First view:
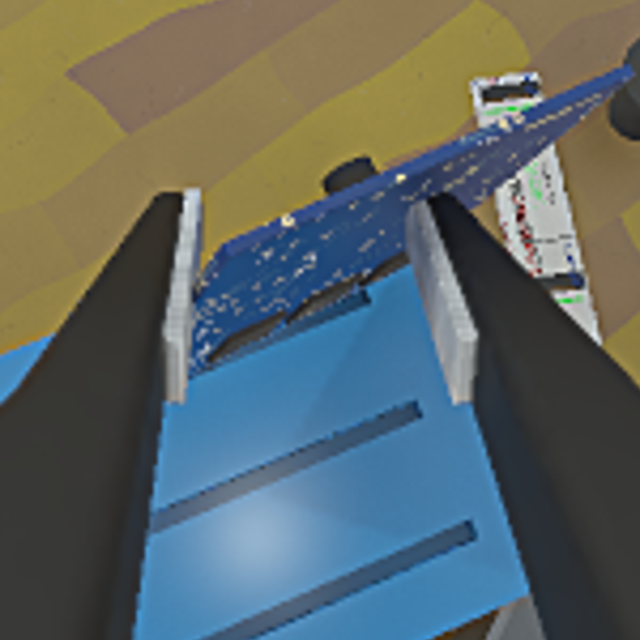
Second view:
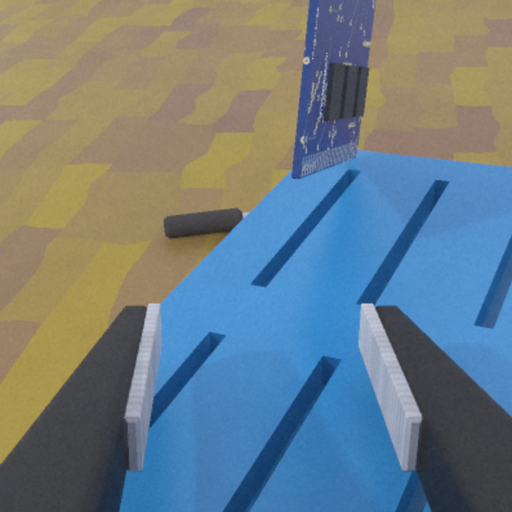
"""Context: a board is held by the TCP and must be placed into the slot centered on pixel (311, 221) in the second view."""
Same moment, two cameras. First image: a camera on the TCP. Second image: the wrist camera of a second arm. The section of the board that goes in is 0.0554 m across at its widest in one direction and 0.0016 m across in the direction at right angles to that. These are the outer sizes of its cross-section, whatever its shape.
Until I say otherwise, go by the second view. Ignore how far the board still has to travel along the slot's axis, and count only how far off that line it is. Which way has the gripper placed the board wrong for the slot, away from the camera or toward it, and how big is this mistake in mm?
Away from the camera, 7.3 mm.

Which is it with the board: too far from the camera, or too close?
Too far from the camera, 7.3 mm.

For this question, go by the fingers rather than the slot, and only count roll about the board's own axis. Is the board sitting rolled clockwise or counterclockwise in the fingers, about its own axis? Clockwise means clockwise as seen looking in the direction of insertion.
Counterclockwise

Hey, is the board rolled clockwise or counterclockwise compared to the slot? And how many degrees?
Counterclockwise, 6 degrees

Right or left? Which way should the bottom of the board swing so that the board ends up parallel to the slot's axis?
Right

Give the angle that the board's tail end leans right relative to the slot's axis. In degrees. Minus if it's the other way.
+7

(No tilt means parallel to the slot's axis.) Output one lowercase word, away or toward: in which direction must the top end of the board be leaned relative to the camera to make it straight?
toward

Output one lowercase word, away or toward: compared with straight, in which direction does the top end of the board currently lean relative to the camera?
away

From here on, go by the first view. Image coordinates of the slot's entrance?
(212, 359)

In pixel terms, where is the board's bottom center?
(258, 335)

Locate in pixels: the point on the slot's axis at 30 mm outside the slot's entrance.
(203, 326)

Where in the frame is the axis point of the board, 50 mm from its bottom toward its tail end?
(380, 218)

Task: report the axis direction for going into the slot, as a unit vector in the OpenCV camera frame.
[0.00, 0.28, 0.96]

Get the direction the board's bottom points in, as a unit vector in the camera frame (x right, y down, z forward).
[-0.29, 0.38, 0.88]

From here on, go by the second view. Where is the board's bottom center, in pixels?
(328, 166)

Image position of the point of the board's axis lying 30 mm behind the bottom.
(345, 17)

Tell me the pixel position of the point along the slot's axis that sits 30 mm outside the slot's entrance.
(310, 80)

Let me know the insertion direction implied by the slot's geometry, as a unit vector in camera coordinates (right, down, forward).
[0.06, 0.84, 0.54]

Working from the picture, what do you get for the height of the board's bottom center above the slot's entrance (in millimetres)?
9.2 mm

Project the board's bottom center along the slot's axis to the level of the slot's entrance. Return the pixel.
(328, 206)

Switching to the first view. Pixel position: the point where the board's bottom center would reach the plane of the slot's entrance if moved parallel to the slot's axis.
(258, 345)

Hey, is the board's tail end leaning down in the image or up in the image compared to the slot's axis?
Up
